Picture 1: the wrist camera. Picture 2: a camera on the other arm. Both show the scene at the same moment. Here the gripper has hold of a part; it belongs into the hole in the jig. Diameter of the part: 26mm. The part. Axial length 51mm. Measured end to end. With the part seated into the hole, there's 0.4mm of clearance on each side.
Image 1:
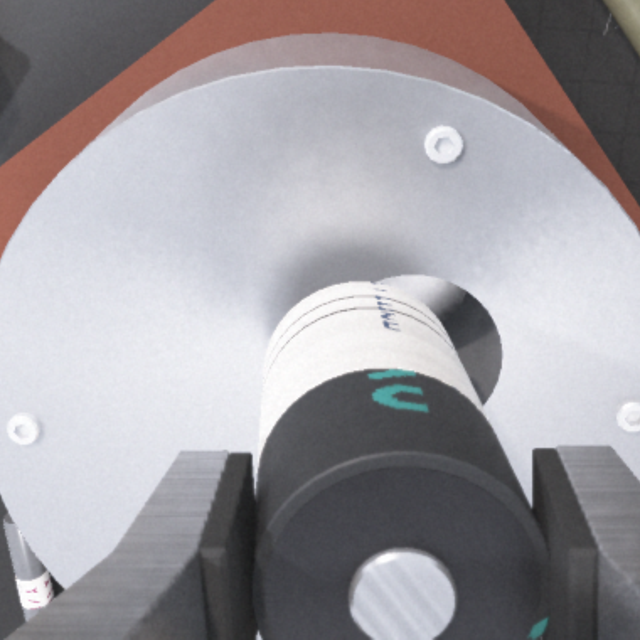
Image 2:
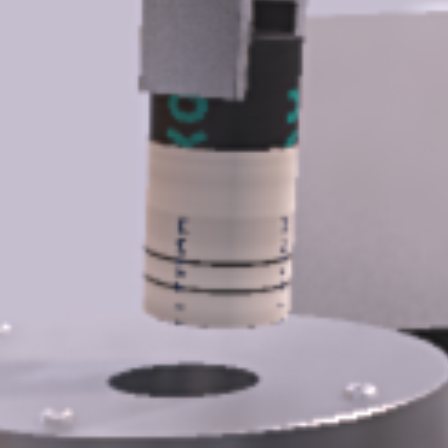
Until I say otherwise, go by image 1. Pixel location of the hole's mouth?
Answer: (410, 359)
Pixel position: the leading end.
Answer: (359, 372)
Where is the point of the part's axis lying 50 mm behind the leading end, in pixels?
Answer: (402, 593)
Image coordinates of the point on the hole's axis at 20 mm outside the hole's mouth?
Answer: (423, 428)
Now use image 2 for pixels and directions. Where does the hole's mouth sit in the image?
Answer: (183, 379)
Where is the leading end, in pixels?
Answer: (215, 311)
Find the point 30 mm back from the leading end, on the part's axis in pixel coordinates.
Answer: (222, 146)
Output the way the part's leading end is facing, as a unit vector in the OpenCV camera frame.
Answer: [-0.03, 0.98, 0.19]
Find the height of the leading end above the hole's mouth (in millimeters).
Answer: 10.9 mm
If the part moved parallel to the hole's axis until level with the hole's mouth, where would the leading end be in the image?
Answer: (216, 371)
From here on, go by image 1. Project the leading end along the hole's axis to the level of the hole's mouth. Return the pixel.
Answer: (357, 338)
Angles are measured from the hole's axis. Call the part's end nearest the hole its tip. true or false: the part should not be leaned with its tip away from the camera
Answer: true
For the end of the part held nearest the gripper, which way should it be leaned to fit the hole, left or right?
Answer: left
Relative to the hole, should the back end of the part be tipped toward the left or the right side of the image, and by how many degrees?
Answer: Toward the left side, 3.1 degrees
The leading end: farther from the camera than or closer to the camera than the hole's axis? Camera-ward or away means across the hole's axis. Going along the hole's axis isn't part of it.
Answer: closer
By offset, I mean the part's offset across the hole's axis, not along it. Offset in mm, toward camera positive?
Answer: 4.3 mm
